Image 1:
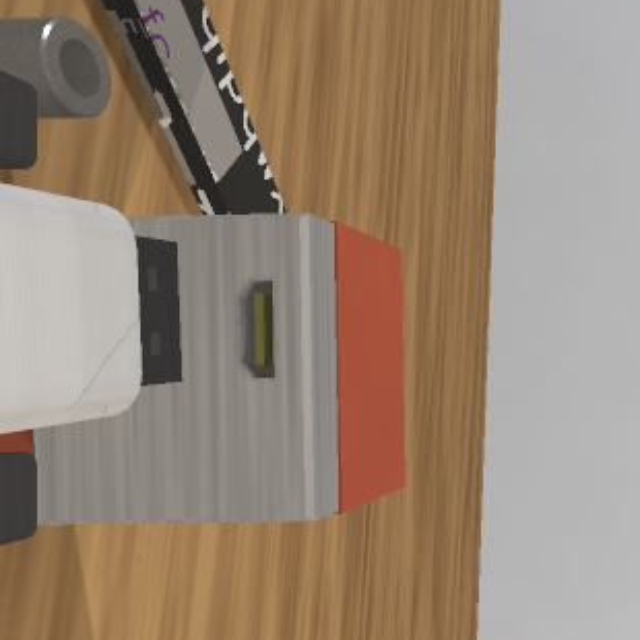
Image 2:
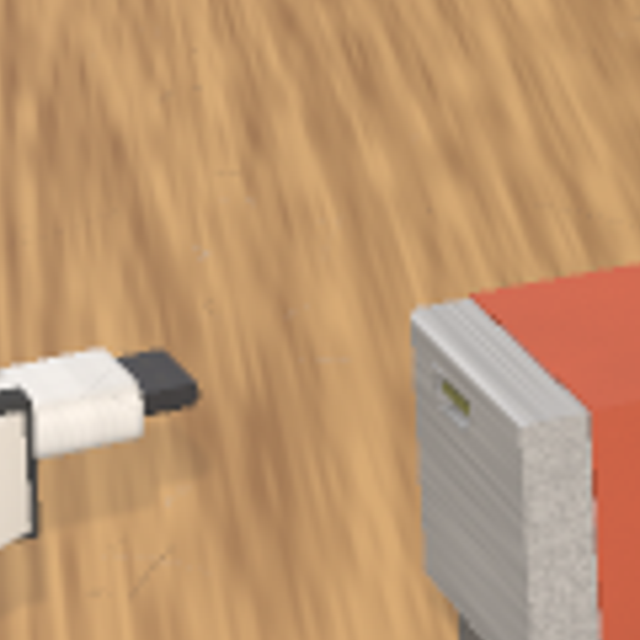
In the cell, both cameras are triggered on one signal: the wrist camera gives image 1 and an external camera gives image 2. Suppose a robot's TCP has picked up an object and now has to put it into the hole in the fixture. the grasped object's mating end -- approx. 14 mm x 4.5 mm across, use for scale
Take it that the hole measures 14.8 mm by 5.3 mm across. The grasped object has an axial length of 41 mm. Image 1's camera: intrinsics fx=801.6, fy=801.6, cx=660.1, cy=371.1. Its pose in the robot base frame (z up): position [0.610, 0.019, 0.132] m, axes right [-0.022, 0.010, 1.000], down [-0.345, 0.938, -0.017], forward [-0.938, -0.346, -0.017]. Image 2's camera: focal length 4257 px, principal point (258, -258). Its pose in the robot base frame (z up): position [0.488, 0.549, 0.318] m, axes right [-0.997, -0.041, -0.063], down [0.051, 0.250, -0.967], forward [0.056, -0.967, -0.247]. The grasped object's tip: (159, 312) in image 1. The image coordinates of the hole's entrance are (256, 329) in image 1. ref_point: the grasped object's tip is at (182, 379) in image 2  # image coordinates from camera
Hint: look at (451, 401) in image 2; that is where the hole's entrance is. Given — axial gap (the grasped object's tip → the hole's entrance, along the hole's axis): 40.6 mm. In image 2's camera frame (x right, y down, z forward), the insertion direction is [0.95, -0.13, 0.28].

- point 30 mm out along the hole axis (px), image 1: (120, 315)
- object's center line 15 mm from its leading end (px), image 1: (42, 309)
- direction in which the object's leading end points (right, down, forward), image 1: [0.02, -0.06, 1.00]
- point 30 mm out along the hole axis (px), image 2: (256, 438)
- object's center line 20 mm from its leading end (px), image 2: (49, 407)
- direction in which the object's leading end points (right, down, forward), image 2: [0.93, -0.15, 0.34]
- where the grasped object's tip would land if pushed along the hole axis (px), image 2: (449, 329)
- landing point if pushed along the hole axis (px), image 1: (331, 331)

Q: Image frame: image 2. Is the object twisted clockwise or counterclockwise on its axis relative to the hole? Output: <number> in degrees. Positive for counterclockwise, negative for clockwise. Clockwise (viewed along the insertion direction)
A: -1

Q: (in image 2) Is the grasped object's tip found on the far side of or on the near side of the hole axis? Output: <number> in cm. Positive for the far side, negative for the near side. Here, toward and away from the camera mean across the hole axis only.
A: -0.5

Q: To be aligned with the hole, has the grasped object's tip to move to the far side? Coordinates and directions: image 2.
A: yes

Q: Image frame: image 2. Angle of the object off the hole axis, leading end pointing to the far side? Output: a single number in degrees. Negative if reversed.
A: 3

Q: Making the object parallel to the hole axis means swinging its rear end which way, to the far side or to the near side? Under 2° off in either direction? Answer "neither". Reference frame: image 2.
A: far side
